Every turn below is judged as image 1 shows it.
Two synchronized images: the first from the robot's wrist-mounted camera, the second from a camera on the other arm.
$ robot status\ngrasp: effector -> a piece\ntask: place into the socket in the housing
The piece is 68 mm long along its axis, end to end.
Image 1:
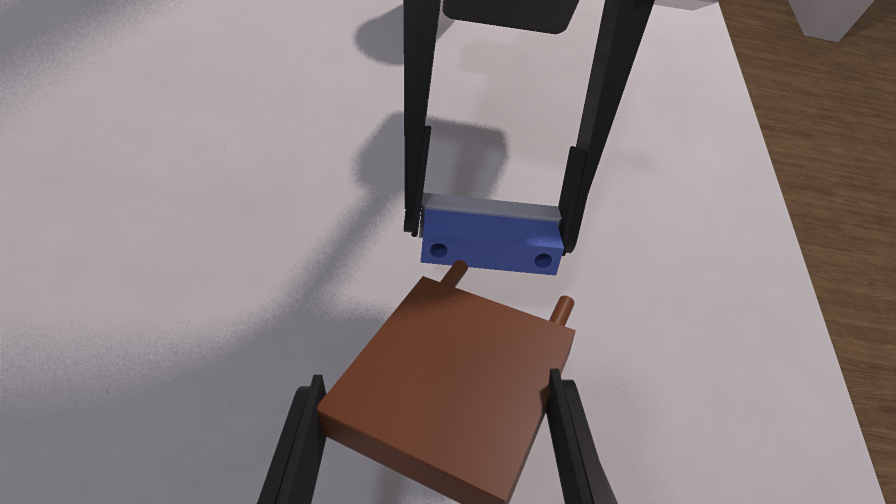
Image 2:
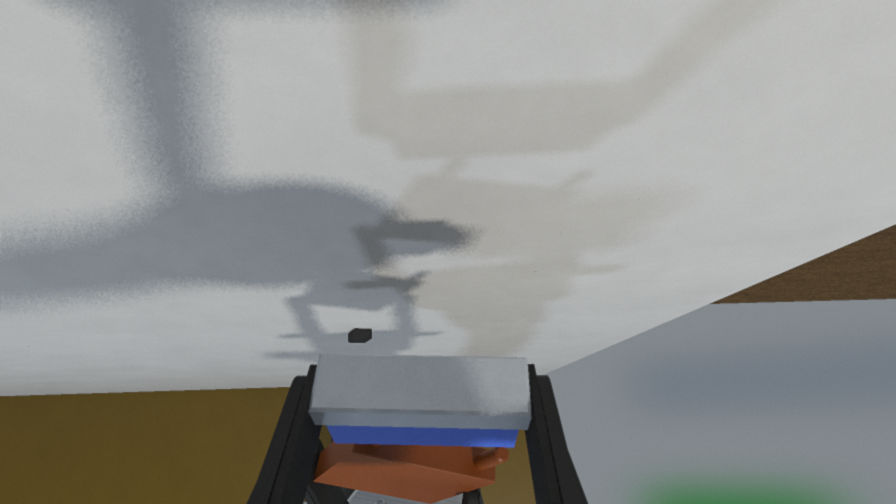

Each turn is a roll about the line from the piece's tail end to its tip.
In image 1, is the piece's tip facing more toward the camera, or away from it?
away

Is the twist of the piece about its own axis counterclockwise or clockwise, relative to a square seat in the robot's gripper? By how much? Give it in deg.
4 degrees clockwise
